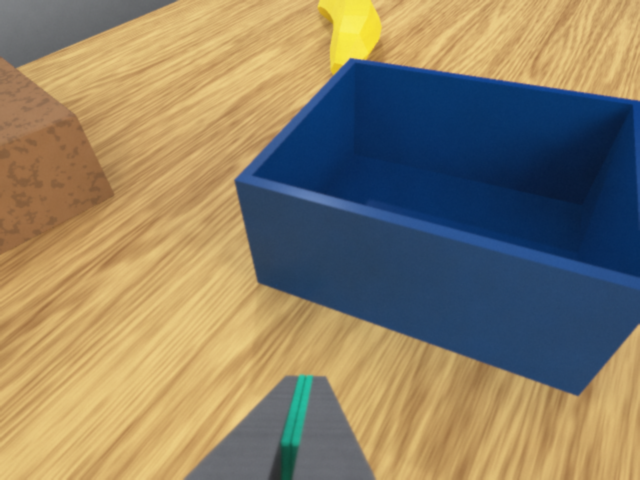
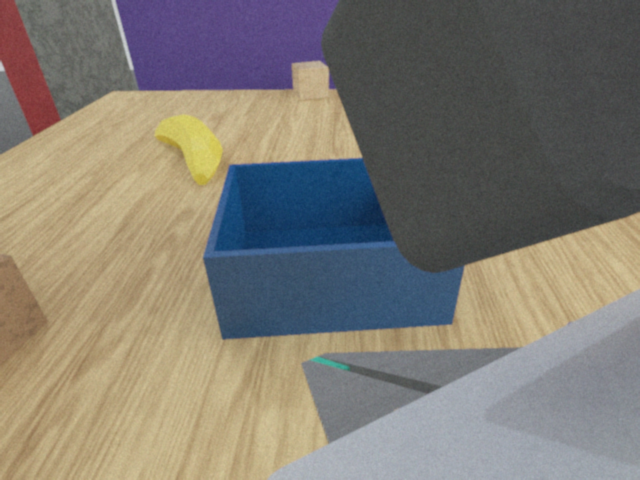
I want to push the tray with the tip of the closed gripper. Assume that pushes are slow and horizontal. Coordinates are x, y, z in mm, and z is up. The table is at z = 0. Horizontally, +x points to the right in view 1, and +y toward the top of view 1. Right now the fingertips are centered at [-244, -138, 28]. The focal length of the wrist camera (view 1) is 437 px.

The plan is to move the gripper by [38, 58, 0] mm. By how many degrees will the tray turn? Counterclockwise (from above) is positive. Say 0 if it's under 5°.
0

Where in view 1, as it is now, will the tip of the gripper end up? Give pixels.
[420, 230]

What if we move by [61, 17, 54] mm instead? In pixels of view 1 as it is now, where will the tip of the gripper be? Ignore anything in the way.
[610, 173]

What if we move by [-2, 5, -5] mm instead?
[301, 384]

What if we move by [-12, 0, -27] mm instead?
[274, 435]

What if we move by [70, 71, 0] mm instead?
[501, 203]
